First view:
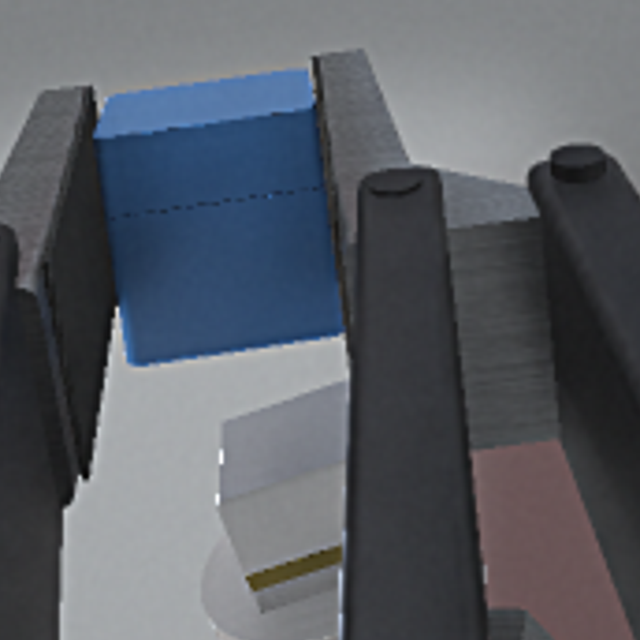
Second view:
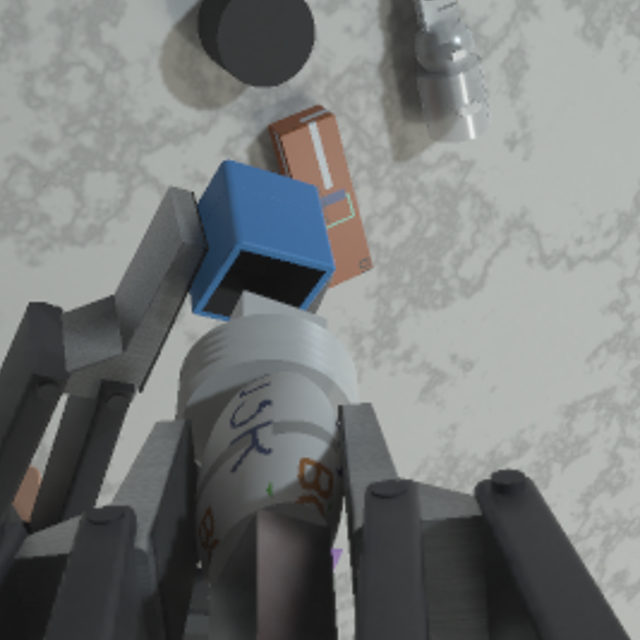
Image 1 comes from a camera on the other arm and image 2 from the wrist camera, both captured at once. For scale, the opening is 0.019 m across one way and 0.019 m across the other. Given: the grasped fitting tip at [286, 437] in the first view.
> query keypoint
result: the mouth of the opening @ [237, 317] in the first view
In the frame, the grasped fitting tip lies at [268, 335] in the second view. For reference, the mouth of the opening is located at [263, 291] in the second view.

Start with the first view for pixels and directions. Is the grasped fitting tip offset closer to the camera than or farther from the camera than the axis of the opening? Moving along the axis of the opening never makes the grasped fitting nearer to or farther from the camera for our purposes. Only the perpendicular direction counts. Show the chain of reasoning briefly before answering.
The first view: tip at [286, 437], opening at [237, 317]
The second view: tip at [268, 335], opening at [263, 291]
Let g be the gap along the axis, d the offset away from the first view's camera, and s the offset to the right in the first view
s ≈ 3.5 mm
In the first view it looks 14.0 mm out along the axis: 0.95 g - 0.31 d = 14.0
In the second view it looks -0.5 mm across the axis (right is positive): 0.57 d - 0.82 s = -0.5
Solving: g = 16.1 mm, d = 4.2 mm
Answer: Farther
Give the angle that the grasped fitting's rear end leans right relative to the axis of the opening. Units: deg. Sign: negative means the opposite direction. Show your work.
Tip at [286, 437]
10 mm back along its center line: [316, 509]
If it were straight, that would be at [298, 521]
The difference has a component of 19.2 px right
At about 8.82 px/mm, that's 19.2 / 8.82 = 2.2 mm
Its rear end leans asin(2.2 / 10) = 13° that way, so its tip points left
Answer: 13
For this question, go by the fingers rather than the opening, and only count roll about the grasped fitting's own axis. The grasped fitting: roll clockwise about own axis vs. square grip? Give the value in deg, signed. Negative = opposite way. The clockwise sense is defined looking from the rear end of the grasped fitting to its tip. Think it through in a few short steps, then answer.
Across its tip, its midline runs from [220, 459] to [353, 415]
Square in the fingers, that would run from [229, 438] to [347, 436]
So it's rolled about 28° clockwise
Answer: 28
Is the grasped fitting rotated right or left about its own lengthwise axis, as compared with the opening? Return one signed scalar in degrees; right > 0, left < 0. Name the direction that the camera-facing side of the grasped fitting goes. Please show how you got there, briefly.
Across its tip, its midline runs from [220, 459] to [353, 415]
Matched to the opening, that would run from [220, 462] to [353, 413]
So it's rolled about 3° left
Answer: -3
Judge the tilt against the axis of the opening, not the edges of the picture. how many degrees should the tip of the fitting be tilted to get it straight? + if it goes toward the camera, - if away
-9°
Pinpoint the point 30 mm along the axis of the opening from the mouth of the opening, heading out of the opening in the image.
[274, 577]
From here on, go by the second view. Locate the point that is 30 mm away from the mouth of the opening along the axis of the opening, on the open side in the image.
[283, 410]
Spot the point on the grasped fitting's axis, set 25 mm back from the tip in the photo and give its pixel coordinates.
[268, 423]
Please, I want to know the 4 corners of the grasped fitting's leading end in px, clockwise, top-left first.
[244, 290], [323, 317], [290, 377], [213, 353]
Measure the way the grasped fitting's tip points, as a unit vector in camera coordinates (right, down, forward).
[-0.07, -0.59, 0.80]
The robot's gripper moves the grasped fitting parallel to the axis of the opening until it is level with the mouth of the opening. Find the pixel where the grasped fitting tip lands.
[257, 273]
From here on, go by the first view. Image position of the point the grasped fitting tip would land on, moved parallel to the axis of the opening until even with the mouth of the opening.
[267, 299]
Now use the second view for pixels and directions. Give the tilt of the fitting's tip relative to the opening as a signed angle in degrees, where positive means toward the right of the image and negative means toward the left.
+5°
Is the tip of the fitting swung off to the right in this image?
Yes.
